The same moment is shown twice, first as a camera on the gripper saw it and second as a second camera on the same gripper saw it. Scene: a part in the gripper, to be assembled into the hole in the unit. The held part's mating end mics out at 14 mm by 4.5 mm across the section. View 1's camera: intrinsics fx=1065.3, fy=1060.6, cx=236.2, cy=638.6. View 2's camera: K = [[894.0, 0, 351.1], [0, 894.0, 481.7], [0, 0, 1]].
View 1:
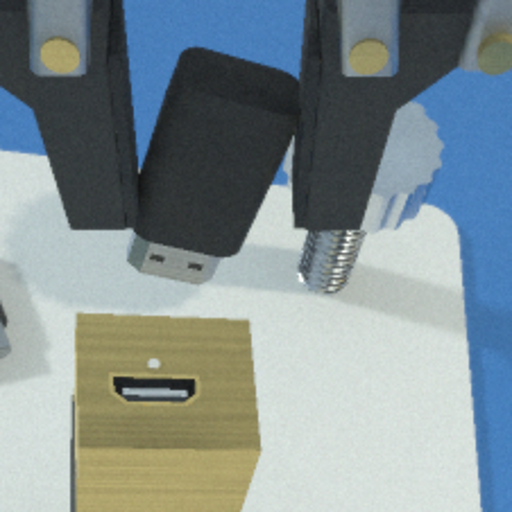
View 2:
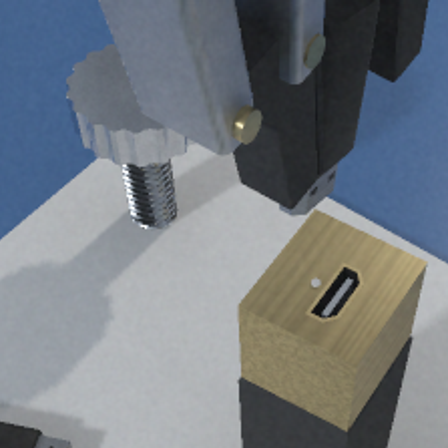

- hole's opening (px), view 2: [338, 294]
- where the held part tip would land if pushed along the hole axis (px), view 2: [305, 274]
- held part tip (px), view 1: [169, 268]
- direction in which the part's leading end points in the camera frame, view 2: [-0.16, 0.58, 0.80]
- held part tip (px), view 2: [309, 198]
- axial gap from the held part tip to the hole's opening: 21 mm
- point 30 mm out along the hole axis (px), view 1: [171, 274]
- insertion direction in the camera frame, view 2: [-0.08, 0.46, 0.88]
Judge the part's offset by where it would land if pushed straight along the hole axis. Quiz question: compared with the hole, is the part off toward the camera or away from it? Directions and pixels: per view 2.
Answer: Away from it
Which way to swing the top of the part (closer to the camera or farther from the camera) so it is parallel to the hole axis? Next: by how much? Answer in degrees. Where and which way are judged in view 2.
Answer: closer, 9°
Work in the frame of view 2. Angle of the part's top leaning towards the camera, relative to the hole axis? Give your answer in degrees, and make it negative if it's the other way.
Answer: -9
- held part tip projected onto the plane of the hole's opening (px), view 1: [158, 350]
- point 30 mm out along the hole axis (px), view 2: [349, 185]
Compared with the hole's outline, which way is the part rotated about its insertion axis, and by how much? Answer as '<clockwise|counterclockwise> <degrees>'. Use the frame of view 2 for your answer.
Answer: clockwise 3
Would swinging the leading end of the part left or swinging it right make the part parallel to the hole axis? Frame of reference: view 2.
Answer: right
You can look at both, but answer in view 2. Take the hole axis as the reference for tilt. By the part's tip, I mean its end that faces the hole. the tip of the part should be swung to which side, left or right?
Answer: right
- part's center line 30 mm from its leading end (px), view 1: [227, 122]
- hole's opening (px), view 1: [155, 389]
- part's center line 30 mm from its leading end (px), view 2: [332, 42]
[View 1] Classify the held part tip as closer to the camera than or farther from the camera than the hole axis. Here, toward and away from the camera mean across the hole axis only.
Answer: farther
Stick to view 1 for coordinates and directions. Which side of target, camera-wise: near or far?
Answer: Far.
